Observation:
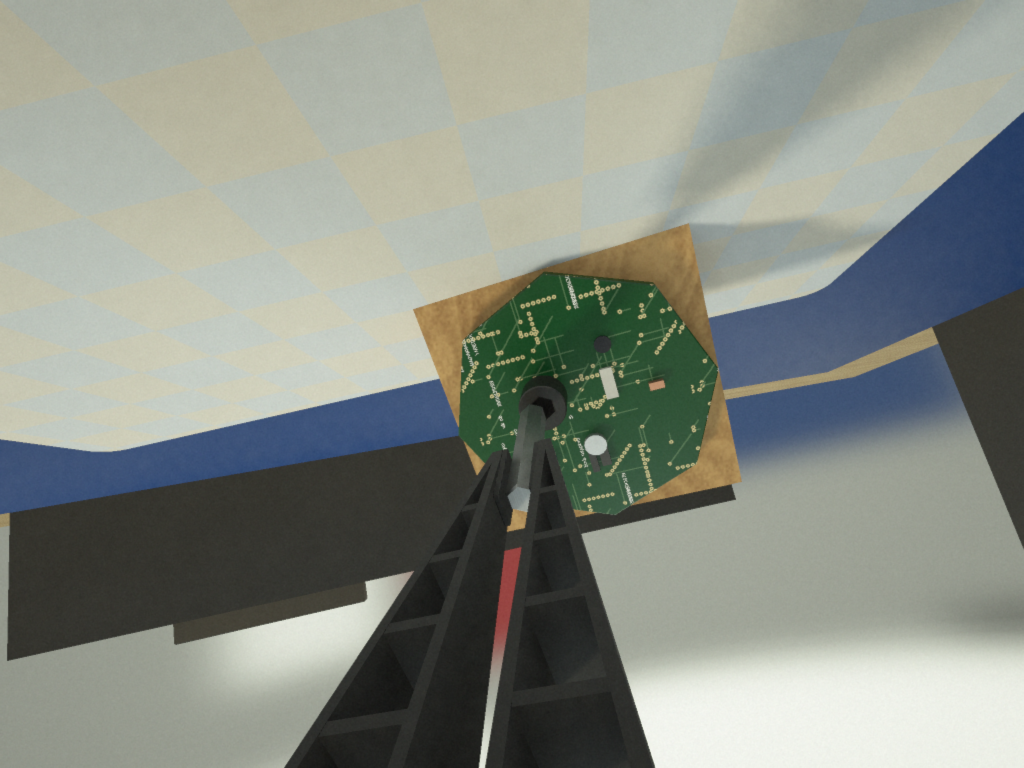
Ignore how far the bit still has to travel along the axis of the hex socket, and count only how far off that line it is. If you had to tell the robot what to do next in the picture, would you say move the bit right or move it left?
I'd say move it right.
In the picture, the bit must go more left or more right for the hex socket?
More right
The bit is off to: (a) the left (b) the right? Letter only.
a
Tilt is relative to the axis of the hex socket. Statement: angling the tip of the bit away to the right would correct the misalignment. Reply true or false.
true
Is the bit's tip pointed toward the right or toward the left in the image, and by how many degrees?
Toward the left, 2°
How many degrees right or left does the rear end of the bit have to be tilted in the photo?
2° left.
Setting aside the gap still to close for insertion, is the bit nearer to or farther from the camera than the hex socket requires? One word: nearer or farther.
farther
